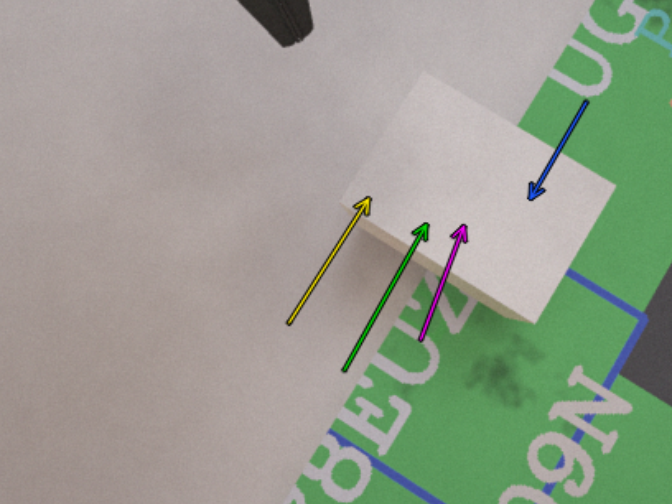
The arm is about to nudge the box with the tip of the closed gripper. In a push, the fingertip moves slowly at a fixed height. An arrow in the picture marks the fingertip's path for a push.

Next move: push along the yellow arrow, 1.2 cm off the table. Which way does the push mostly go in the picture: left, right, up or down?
up

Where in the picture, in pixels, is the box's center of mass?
(469, 208)

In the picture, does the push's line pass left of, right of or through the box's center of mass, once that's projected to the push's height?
Left of it

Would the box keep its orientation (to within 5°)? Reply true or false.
false
